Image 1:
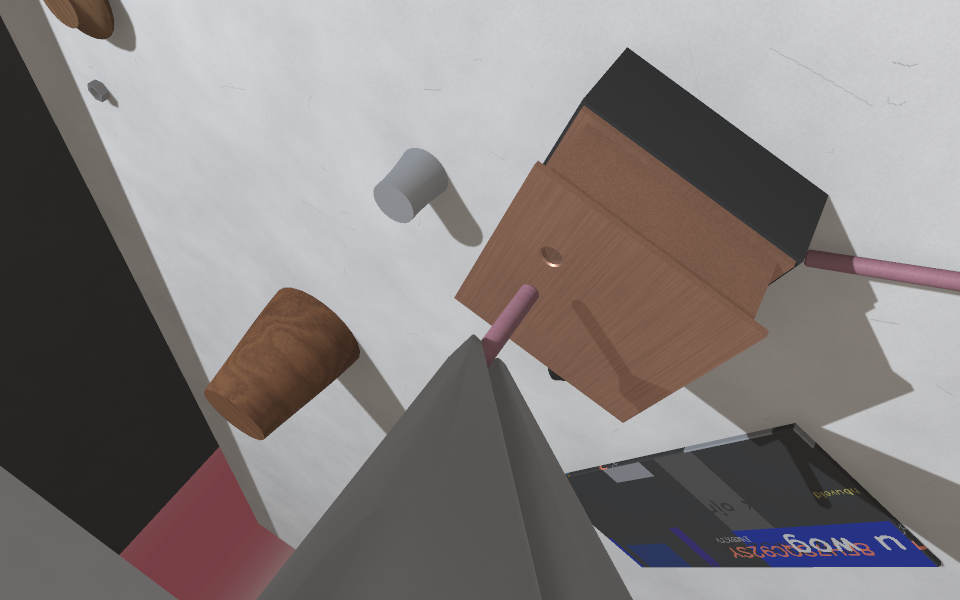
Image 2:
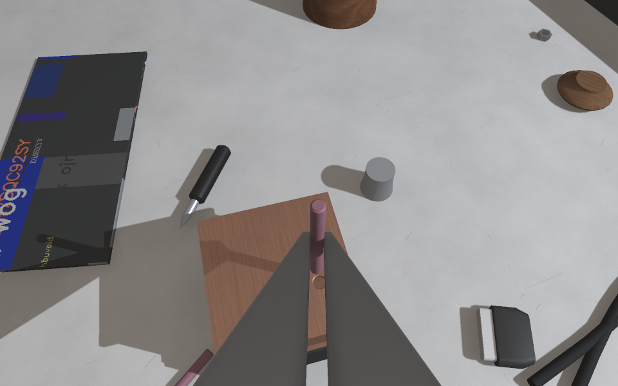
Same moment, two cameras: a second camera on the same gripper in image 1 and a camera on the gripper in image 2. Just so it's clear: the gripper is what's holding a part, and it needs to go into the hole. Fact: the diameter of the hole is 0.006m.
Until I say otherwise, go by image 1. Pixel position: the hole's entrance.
(551, 256)
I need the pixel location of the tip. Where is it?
(531, 290)
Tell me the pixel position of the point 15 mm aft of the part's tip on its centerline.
(502, 330)
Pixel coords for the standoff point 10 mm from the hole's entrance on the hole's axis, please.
(533, 281)
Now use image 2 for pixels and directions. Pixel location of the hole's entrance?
(319, 281)
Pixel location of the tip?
(316, 269)
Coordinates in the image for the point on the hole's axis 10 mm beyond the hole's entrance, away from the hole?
(319, 274)
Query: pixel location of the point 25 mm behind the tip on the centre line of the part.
(317, 246)
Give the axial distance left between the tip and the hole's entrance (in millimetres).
11
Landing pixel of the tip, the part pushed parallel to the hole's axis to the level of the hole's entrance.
(316, 277)
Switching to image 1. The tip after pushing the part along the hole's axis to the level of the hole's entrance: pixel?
(550, 263)
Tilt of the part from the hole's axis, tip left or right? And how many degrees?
1° right
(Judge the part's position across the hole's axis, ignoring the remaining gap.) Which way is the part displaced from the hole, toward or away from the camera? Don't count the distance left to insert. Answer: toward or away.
away
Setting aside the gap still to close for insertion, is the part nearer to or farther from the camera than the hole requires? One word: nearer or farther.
farther
